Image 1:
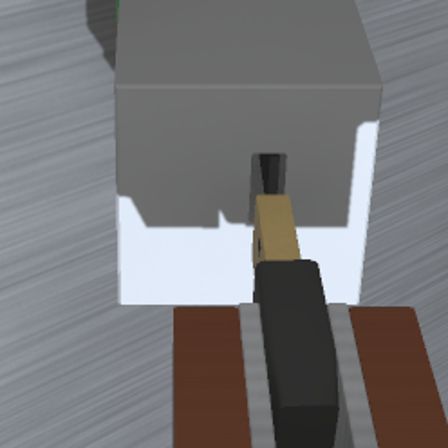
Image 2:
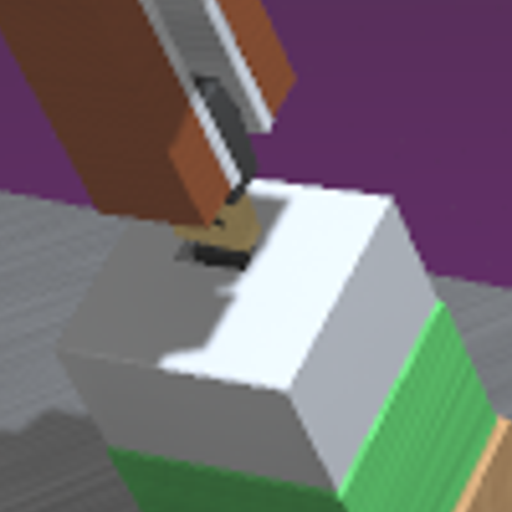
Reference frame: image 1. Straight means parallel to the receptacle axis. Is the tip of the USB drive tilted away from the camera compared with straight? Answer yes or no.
no

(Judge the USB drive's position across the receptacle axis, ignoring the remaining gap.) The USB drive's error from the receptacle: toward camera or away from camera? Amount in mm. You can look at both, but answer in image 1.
Away from camera, 2.3 mm.

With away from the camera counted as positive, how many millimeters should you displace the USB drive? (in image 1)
-2.3 mm
